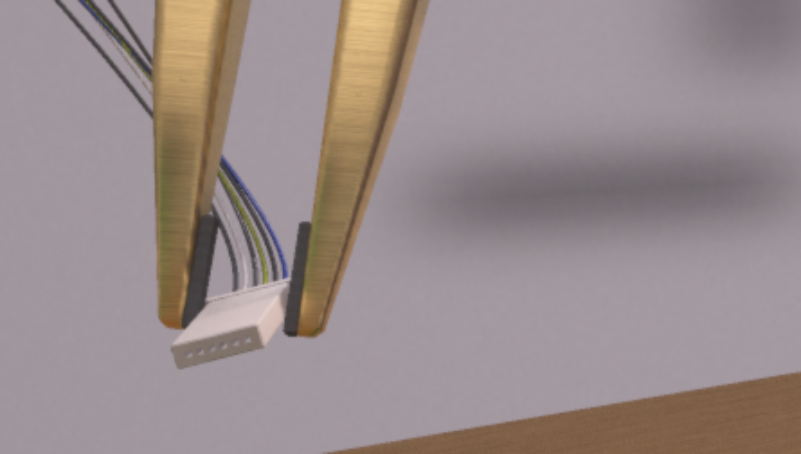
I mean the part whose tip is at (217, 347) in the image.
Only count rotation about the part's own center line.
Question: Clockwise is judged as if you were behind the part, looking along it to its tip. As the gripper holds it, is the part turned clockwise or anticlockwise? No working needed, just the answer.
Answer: clockwise
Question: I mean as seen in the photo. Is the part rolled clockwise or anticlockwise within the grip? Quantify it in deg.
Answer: anticlockwise, 19 degrees
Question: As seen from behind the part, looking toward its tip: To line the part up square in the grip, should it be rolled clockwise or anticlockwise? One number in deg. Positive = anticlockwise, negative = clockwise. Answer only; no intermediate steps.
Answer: 19
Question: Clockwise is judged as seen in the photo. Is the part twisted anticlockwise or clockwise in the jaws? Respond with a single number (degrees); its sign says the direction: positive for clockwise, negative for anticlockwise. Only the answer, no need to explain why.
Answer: -19
